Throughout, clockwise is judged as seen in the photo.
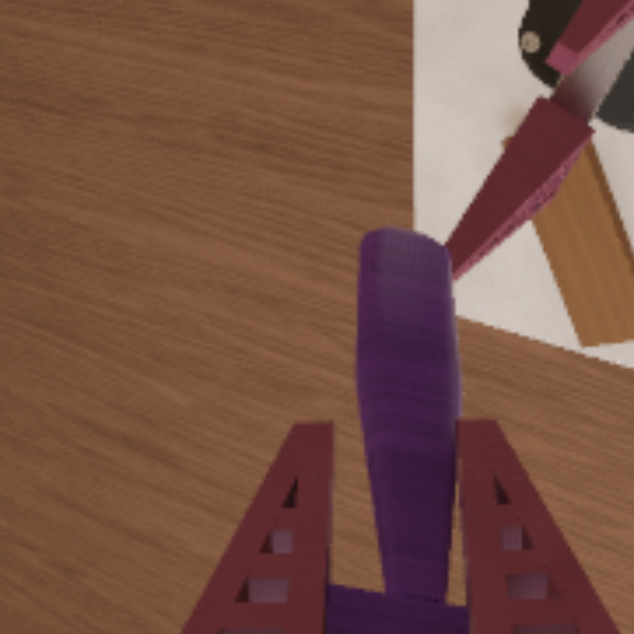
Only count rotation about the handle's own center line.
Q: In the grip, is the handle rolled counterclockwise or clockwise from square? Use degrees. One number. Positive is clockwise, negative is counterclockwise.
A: 15

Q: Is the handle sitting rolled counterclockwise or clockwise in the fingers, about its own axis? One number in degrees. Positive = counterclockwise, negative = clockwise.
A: -15
